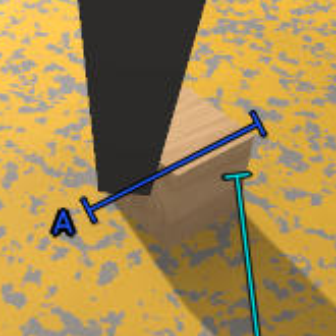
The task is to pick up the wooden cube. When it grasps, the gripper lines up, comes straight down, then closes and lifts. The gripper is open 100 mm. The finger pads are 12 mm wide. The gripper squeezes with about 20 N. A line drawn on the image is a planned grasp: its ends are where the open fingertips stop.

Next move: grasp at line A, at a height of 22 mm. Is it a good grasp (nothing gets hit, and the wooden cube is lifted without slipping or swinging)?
Yes
